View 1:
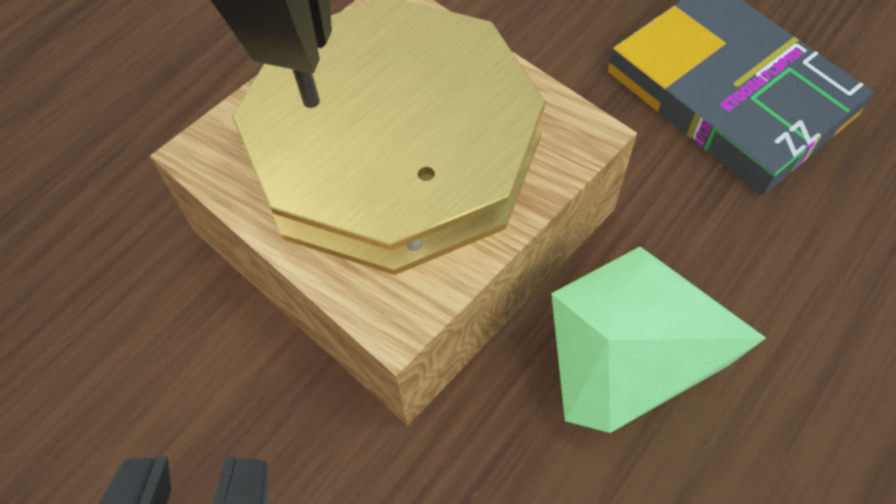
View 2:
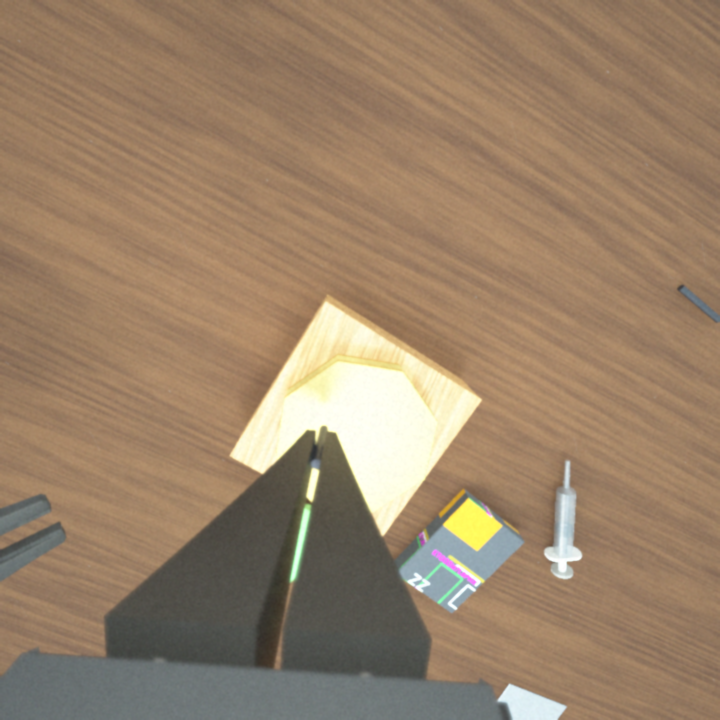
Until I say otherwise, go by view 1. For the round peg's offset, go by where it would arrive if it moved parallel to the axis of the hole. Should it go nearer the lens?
Yes
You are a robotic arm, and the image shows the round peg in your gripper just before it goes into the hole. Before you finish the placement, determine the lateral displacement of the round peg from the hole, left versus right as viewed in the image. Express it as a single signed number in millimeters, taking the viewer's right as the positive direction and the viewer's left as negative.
-27.4 mm
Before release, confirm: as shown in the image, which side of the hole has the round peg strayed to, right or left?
Left
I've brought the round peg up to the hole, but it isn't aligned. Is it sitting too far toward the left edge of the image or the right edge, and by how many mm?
The left edge, 27.4 mm
